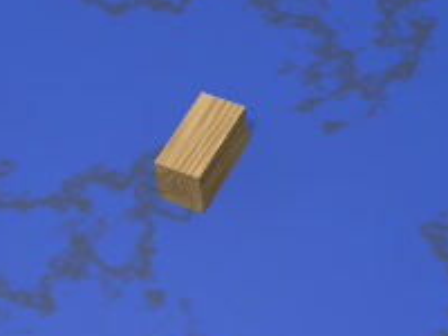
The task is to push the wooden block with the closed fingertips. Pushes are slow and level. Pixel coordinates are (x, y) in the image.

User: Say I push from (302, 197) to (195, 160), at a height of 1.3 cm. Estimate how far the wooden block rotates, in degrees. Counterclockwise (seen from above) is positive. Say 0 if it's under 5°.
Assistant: -45
